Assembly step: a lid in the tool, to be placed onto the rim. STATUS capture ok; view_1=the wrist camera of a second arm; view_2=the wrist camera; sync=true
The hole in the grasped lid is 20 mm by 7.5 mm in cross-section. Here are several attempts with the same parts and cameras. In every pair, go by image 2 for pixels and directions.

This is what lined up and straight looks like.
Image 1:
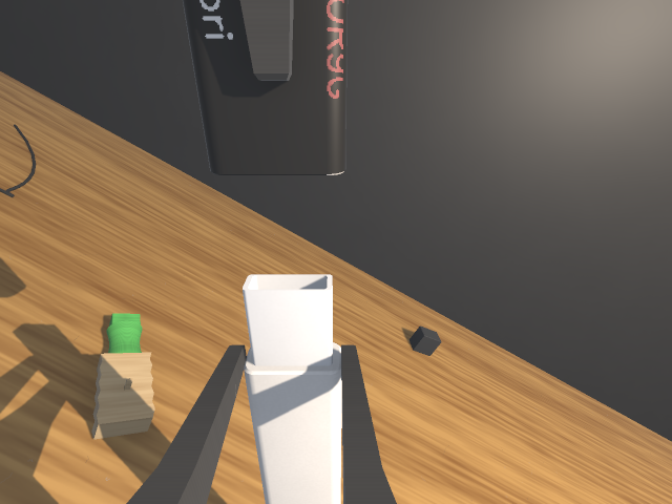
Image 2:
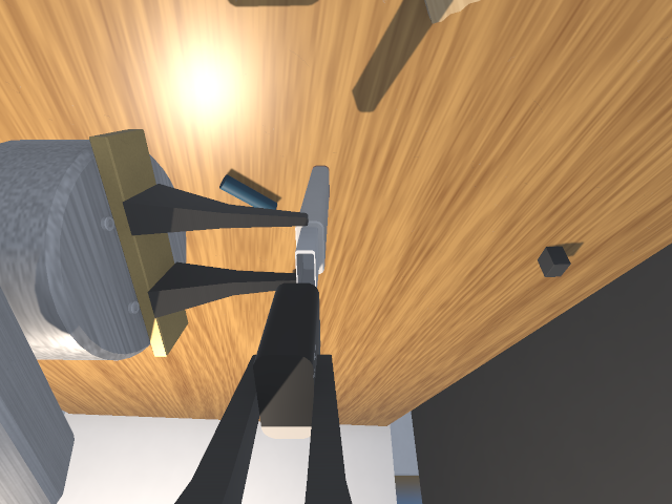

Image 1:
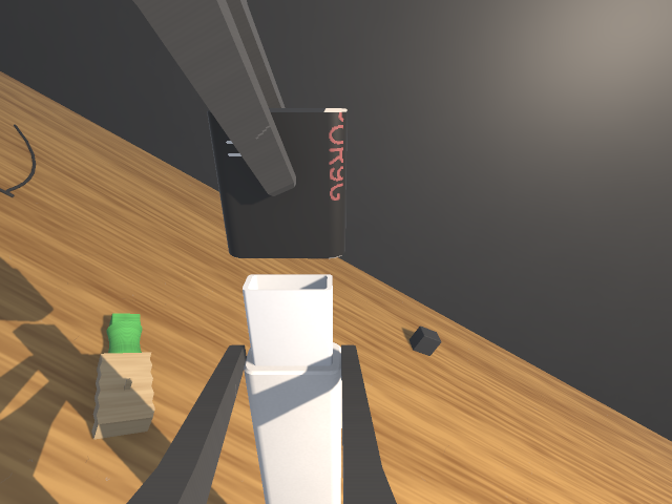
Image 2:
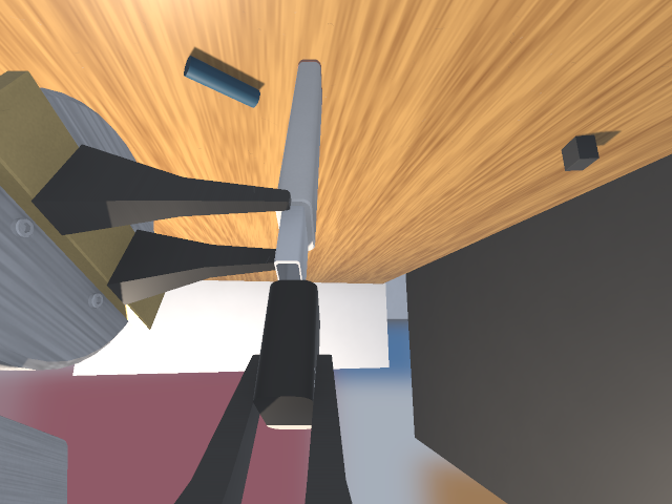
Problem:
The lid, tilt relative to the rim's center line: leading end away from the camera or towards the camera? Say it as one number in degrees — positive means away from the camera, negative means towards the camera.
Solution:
0
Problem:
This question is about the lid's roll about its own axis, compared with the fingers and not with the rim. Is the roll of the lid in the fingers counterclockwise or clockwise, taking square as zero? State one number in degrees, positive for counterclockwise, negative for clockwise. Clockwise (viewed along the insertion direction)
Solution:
0
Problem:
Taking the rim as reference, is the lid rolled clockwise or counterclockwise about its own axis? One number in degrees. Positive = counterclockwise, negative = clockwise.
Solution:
0
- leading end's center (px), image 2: (297, 305)
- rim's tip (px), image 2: (290, 282)
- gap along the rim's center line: 7.5 mm
